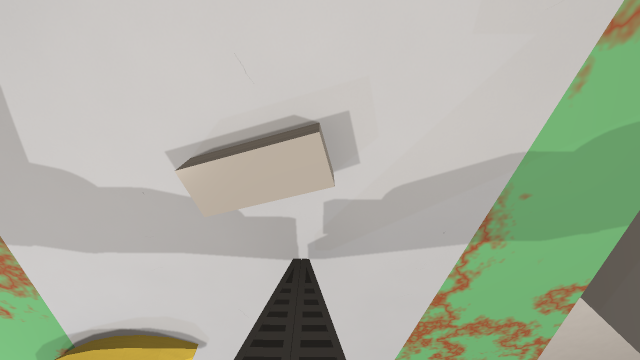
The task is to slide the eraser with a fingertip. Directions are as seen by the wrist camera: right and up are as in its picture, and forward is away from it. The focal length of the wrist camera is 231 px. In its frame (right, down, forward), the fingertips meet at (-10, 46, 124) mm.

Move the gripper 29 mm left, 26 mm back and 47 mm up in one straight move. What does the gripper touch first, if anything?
The eraser

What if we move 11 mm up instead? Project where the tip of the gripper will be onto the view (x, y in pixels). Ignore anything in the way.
(301, 246)

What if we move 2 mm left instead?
(297, 266)

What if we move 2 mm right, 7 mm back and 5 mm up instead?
(303, 260)
